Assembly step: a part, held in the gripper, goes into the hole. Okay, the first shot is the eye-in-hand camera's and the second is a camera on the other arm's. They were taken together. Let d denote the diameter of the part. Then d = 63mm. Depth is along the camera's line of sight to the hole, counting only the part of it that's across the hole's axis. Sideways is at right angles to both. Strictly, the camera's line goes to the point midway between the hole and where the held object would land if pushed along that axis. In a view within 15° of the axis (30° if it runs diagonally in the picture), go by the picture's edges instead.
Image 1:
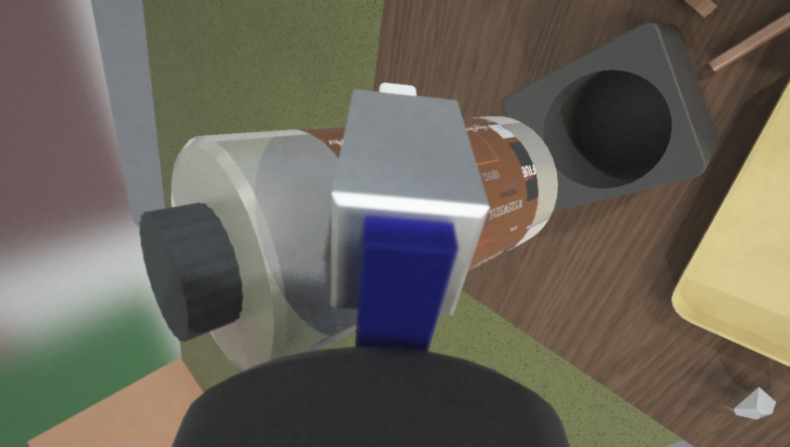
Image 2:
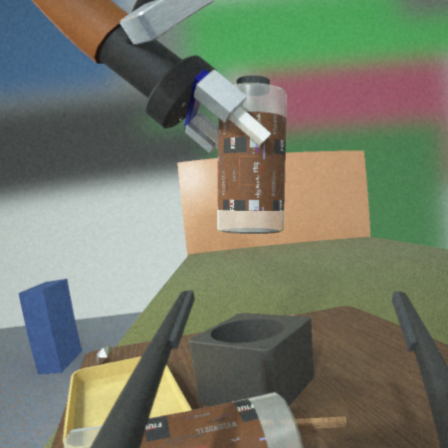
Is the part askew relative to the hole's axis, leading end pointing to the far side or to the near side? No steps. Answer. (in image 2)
Far side

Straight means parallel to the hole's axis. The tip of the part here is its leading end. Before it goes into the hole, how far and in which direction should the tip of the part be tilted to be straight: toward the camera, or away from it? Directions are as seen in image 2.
4° toward the camera

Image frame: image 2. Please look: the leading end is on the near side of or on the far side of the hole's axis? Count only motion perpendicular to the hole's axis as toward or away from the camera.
Far side

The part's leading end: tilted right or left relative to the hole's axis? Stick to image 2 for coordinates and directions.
Left
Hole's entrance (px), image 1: (601, 132)
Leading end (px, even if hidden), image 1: (495, 182)
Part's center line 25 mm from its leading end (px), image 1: (465, 191)
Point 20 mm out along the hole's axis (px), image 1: (590, 138)
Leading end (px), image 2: (250, 230)
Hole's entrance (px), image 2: (247, 329)
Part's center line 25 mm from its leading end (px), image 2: (250, 204)
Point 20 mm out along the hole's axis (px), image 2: (244, 309)
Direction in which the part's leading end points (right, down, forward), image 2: [-0.02, 0.96, 0.28]
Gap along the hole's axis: 91 mm
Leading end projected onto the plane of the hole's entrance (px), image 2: (259, 322)
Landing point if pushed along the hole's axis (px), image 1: (563, 145)

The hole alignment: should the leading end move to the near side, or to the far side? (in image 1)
Near side
